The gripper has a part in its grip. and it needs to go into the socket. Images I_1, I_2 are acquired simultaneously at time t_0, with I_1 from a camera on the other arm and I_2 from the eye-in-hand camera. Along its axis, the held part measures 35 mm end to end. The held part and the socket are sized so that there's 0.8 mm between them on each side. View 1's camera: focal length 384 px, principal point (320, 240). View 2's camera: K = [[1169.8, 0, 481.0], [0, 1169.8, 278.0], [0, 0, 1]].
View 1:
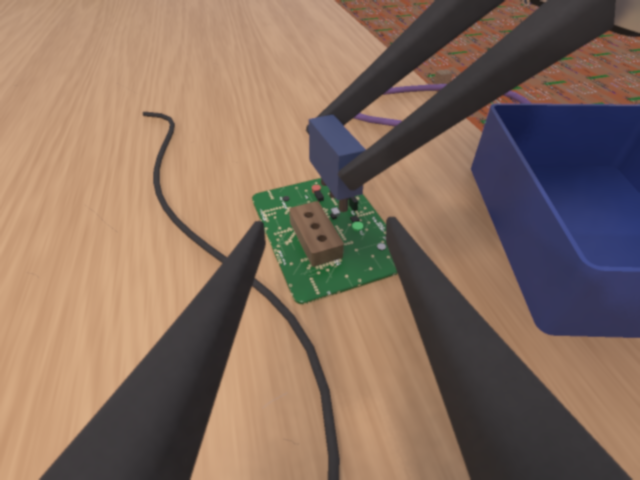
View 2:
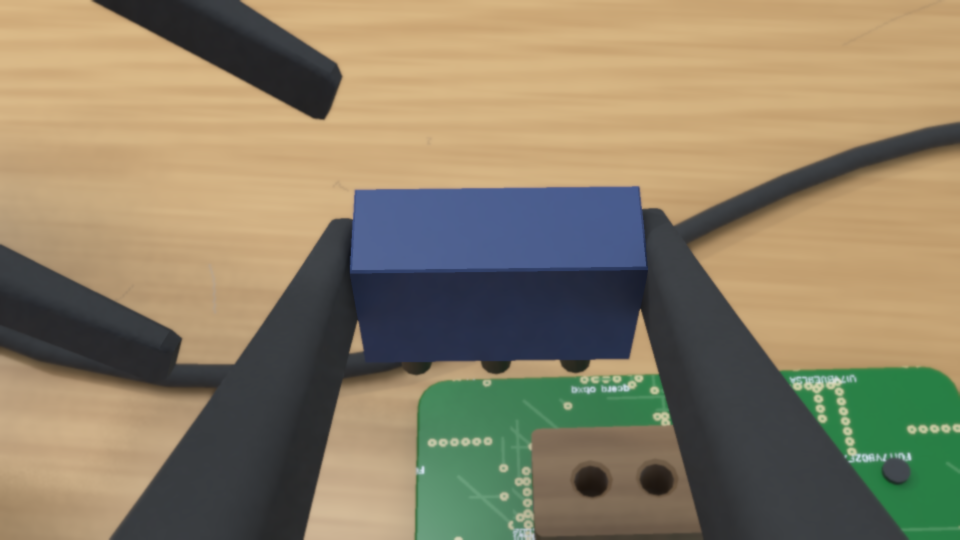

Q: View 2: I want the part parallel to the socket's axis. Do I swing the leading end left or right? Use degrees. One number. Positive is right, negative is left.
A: 2

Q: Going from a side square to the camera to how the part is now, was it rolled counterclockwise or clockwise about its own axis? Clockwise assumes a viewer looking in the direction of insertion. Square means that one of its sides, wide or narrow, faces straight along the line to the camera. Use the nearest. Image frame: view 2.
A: Counterclockwise

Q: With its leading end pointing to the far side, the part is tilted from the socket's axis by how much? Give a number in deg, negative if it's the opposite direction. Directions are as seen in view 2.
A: 1

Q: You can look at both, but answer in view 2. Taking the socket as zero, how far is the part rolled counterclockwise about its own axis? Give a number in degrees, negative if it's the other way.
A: 0

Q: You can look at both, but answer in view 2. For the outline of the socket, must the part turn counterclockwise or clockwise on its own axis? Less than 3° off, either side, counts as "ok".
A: ok

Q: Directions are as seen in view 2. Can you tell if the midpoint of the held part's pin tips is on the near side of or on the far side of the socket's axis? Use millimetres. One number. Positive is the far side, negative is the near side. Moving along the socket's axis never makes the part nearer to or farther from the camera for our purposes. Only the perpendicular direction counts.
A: -4

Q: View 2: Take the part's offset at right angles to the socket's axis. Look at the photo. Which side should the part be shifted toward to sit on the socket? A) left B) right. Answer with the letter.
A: B
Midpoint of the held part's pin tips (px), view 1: (333, 195)
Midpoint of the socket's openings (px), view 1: (315, 225)
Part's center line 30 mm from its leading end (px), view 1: (335, 143)
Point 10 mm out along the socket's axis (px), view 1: (314, 213)
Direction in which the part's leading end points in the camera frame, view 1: [0.00, 0.74, 0.68]
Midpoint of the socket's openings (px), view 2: (657, 478)
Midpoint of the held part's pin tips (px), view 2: (495, 360)
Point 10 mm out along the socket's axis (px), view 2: (662, 454)
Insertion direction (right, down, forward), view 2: [0.04, 0.56, 0.83]
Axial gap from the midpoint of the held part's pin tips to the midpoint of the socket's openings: 45 mm
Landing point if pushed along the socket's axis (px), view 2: (502, 484)
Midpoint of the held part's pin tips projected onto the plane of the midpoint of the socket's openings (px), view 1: (332, 255)
